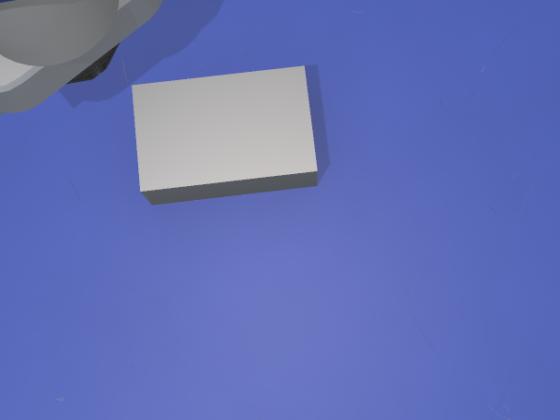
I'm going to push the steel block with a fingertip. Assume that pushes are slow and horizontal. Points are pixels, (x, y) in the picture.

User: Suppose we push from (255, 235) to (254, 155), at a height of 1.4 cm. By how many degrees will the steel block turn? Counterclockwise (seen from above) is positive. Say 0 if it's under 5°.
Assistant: 26
